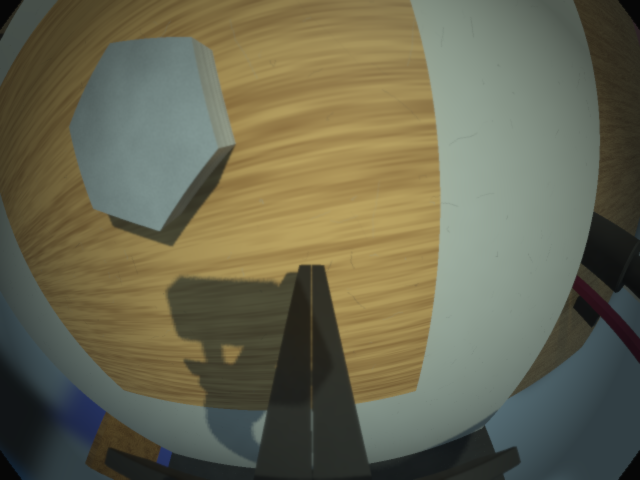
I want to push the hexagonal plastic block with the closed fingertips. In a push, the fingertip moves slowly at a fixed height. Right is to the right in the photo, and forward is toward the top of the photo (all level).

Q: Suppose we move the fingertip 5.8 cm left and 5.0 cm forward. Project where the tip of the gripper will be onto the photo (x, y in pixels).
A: [165, 162]

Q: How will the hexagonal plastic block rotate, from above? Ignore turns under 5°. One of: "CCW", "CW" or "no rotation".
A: no rotation

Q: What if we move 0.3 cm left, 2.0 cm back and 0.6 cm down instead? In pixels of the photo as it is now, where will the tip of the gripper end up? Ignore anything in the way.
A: [306, 297]

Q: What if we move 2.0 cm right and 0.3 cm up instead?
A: [360, 273]

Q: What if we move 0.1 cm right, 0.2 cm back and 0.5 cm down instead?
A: [314, 268]
